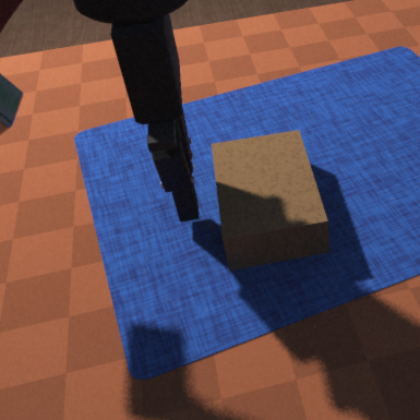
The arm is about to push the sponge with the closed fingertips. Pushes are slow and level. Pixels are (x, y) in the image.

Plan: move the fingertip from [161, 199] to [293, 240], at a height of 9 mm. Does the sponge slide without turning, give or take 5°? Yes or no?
No
